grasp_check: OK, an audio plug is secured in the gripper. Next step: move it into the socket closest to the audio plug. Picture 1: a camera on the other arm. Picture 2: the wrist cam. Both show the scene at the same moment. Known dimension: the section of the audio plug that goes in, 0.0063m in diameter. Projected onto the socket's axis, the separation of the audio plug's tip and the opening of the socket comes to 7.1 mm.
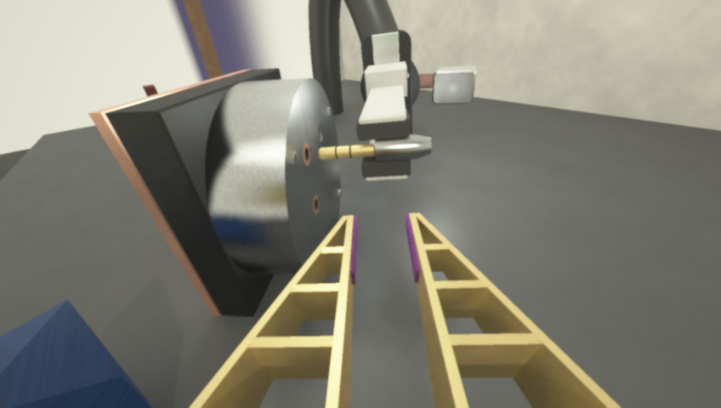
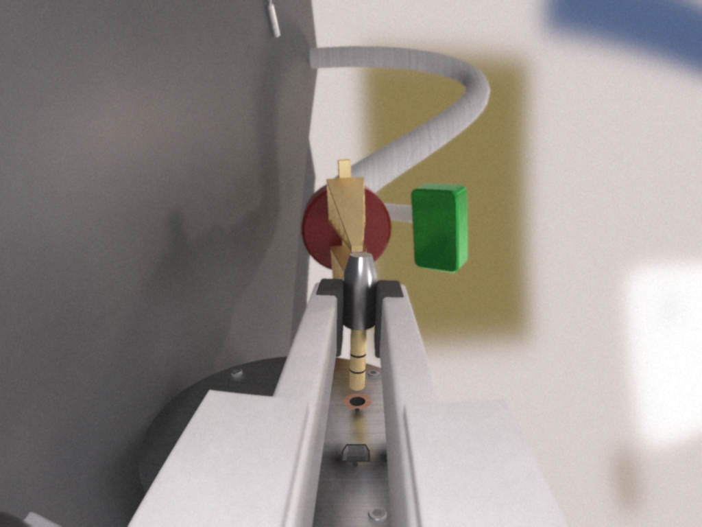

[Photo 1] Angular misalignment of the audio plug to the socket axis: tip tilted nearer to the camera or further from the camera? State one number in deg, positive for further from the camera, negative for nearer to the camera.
1
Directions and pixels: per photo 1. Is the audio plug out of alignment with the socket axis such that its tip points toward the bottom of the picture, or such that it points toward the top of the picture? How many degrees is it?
3 degrees down
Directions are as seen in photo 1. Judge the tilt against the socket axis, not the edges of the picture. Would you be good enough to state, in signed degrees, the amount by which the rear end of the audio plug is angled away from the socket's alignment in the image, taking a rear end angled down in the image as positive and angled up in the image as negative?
-3°
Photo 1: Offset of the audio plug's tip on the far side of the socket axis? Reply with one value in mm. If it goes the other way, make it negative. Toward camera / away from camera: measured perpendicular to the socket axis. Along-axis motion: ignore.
-0.1
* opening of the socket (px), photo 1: [306, 154]
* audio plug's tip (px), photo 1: [319, 153]
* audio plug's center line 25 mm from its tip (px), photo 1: [366, 150]
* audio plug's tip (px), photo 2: [356, 387]
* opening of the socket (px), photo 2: [357, 401]
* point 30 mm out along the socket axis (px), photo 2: [355, 340]
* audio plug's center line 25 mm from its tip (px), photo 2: [358, 335]
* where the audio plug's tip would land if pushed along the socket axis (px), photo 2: [357, 401]
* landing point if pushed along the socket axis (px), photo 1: [306, 154]
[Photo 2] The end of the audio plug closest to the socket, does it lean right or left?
It leans left.
